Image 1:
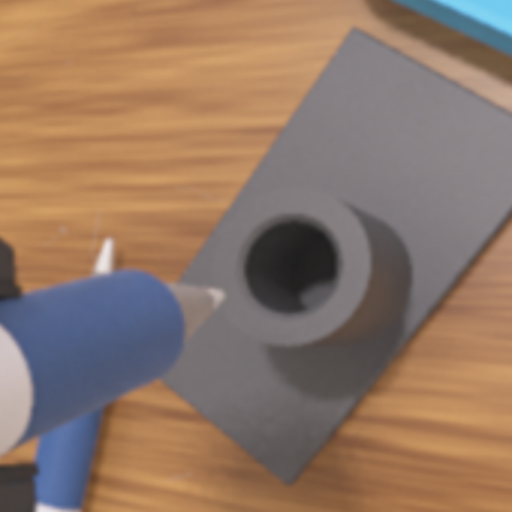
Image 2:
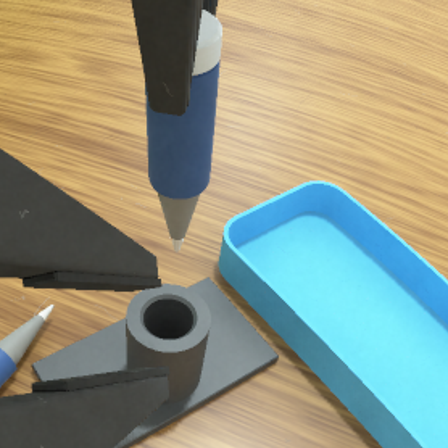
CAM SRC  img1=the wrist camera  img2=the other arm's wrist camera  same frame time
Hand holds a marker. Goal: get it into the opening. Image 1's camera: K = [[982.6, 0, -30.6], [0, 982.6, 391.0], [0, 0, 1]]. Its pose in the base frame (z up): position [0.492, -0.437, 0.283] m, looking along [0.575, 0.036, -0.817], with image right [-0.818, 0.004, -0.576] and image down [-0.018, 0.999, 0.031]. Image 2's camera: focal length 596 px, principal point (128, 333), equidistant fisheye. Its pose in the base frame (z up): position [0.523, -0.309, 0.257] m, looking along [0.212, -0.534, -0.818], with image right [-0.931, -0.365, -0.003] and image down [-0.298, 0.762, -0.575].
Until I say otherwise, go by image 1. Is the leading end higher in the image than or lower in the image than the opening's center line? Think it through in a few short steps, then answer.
Leading end at (219, 295), opening at (287, 267)
Gap along the axis ≈ 52.6 mm
Pushed straight in, it lands at (303, 306)
Its miss has a component of 36.3 px down in the image
Scale that way ≈ 4.36 px/mm
Offset = 36.3 / 4.36 = 8.3 mm
Answer: lower

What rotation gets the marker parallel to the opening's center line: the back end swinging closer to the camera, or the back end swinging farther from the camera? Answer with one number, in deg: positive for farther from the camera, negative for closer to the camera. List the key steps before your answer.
Leading end at (219, 295)
50 mm back along its center line: (101, 338)
If it were straight, that would be at (93, 279)
The difference has a component of 16.5 px closer to the camera
At about 6.08 px/mm, that's 16.5 / 6.08 = 2.7 mm
Its back end leans asin(2.7 / 50) = 3° that way, so its leading end points farther from the camera
Answer: 3

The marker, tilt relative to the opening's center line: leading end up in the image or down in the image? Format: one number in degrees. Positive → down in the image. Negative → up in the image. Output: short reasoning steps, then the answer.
Leading end at (219, 295)
50 mm back along its center line: (101, 338)
If it were straight, that would be at (93, 279)
The difference has a component of 56.3 px down in the image
At about 6.85 px/mm, that's 56.3 / 6.85 = 8.2 mm
Its back end leans asin(8.2 / 50) = 9° that way, so its leading end points up in the image
Answer: -9

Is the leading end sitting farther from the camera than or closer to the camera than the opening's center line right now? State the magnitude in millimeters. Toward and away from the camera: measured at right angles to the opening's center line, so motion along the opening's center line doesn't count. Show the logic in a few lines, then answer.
Image 1: leading end at (219, 295), opening at (287, 267)
Image 2: leading end at (177, 249), opening at (168, 316)
Let g be the gap along the axis, d the offset away from image 1's camera, and s the offset downward in image 1
s ≈ 8.3 mm
In image 1 it looks 10.4 mm out along the axis: 0.31 g + 0.95 d - 0.05 s = 10.4
In image 2 it looks 23.6 mm out along the axis: 0.6 g + 0.38 d - 0.71 s = 23.6
Solving: g = 52.9 mm, d = -5.9 mm
Answer: 5.9 mm closer
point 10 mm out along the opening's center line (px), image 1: (274, 263)
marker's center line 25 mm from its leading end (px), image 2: (178, 206)
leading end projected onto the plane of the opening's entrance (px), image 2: (169, 335)
